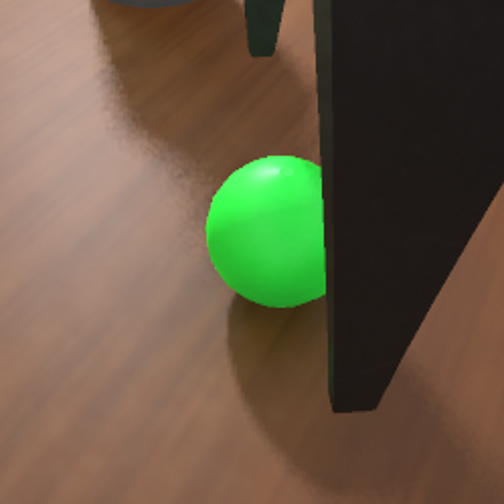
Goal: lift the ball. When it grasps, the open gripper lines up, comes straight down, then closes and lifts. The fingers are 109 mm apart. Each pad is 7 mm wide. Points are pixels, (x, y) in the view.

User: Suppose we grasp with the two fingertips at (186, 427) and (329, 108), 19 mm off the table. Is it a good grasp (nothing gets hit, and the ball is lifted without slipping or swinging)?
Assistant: Yes.
